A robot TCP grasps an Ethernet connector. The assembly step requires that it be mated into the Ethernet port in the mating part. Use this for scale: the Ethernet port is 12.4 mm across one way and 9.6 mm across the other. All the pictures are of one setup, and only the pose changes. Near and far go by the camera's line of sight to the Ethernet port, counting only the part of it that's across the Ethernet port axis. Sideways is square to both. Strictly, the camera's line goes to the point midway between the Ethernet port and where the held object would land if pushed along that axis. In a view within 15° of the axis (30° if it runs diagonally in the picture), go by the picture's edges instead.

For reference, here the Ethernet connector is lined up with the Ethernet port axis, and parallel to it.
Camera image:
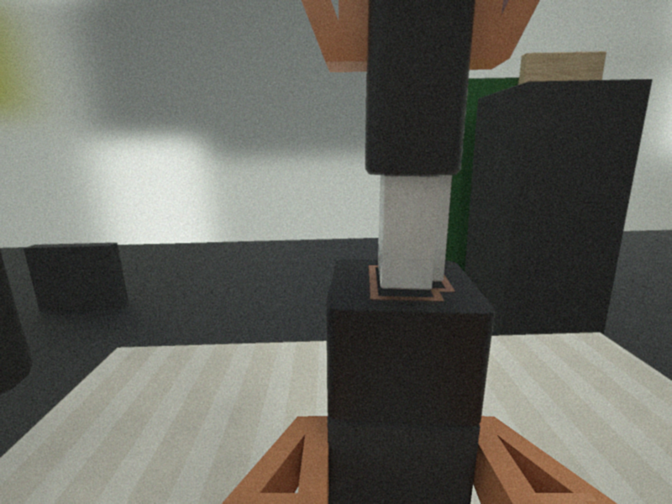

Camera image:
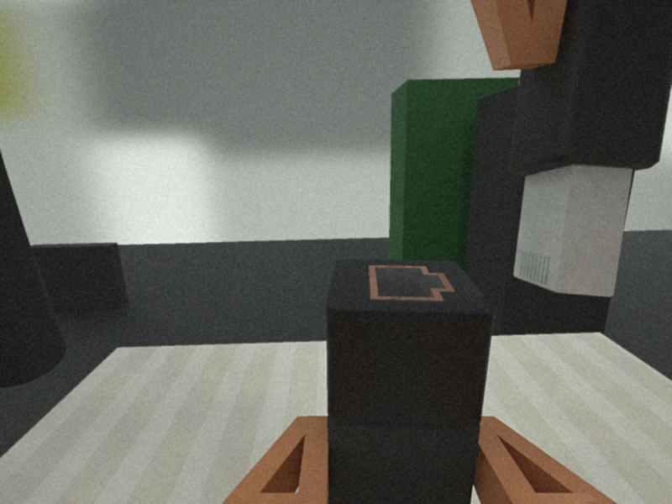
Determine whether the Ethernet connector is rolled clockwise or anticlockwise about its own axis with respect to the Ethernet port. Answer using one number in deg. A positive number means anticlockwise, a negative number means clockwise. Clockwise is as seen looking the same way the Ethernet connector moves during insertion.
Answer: +0.4

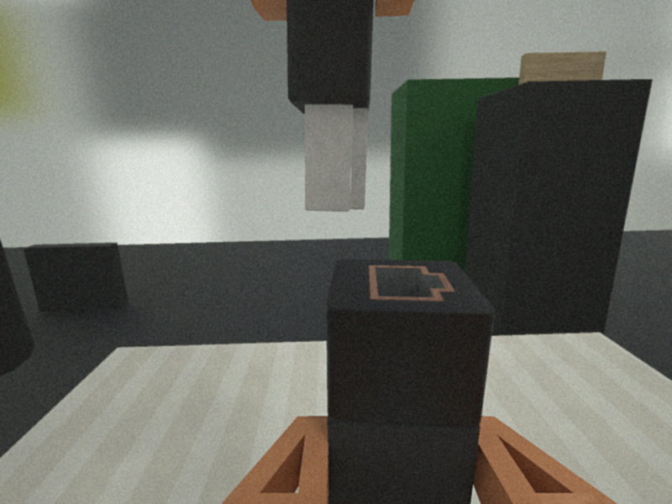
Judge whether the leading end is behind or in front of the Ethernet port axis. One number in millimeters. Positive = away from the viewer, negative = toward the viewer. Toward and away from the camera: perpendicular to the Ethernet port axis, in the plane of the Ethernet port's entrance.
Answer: +7.2
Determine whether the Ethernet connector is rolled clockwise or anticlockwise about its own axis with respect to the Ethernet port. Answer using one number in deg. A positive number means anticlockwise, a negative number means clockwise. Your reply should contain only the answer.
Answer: 0.0

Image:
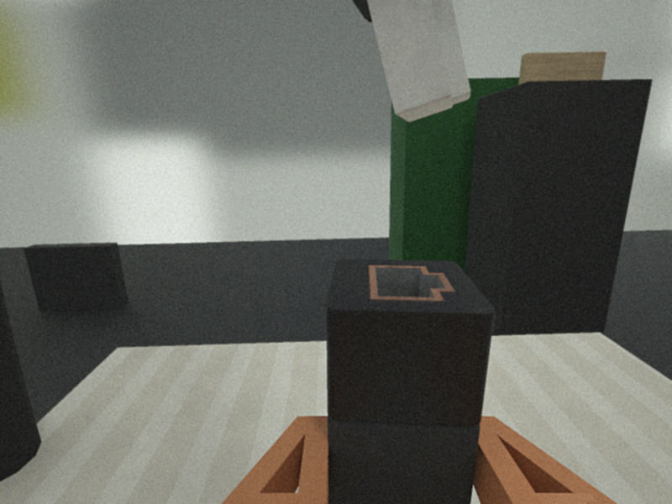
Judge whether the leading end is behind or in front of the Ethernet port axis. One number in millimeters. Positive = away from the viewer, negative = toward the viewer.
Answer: +0.5
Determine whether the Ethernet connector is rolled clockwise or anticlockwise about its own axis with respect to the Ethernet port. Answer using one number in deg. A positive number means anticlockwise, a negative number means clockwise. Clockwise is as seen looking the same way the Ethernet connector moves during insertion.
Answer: -13.7

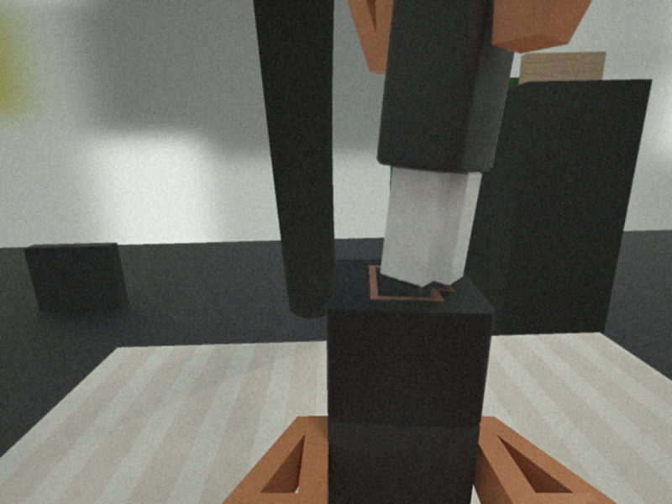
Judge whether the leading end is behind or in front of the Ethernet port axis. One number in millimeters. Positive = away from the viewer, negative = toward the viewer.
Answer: +0.7
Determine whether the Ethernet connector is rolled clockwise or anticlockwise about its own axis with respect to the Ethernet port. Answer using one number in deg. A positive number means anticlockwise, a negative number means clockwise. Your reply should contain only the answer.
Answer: -34.4
